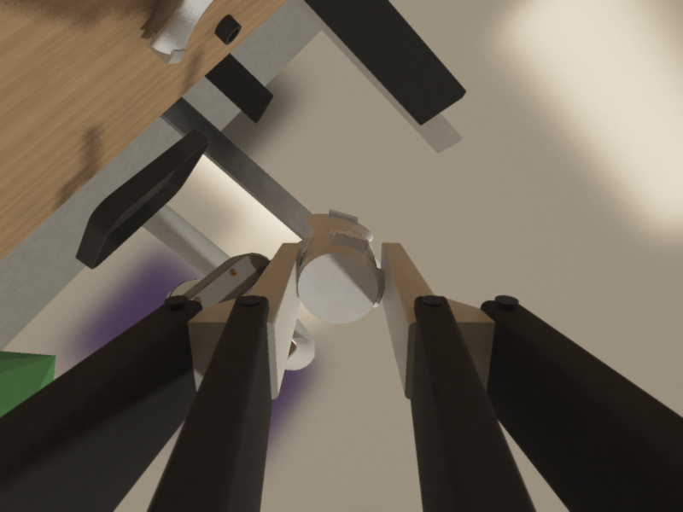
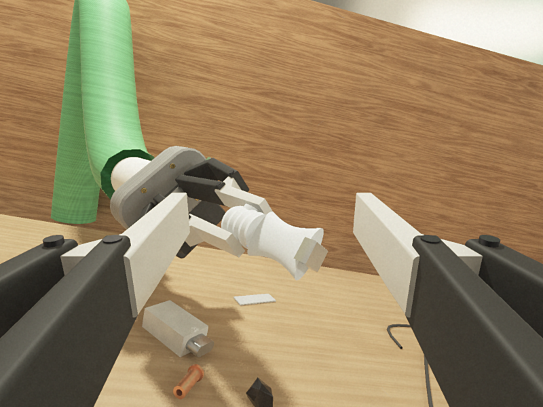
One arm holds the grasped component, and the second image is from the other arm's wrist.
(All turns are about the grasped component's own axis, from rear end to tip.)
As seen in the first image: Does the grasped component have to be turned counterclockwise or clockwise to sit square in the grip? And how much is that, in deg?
17° counterclockwise
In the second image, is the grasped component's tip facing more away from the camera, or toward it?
Toward
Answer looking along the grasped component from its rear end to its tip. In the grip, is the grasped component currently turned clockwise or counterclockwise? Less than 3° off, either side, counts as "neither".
Clockwise
